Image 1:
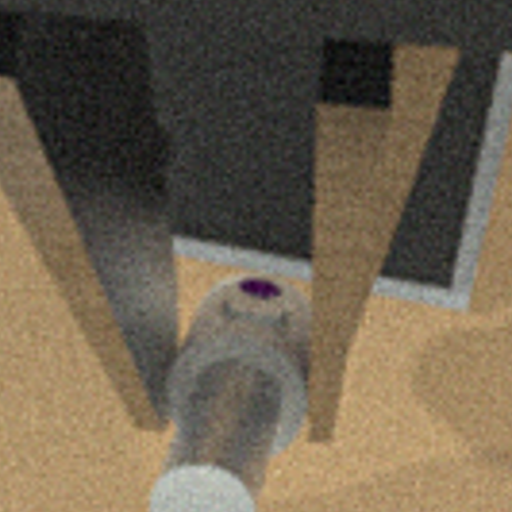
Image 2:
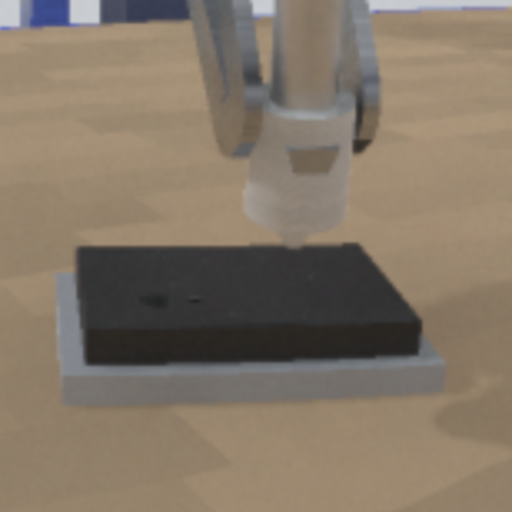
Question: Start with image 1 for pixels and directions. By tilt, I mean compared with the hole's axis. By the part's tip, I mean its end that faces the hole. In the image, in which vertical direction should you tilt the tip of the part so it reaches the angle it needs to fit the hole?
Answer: Down
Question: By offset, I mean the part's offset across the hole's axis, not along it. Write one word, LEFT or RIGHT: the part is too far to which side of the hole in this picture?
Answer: RIGHT
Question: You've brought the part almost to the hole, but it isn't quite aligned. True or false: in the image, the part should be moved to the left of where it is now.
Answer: True
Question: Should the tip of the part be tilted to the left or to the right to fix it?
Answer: The tip should be tilted to the left.
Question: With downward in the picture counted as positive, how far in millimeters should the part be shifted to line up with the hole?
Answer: -17.5 mm
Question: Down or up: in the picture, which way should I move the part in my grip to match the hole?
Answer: up
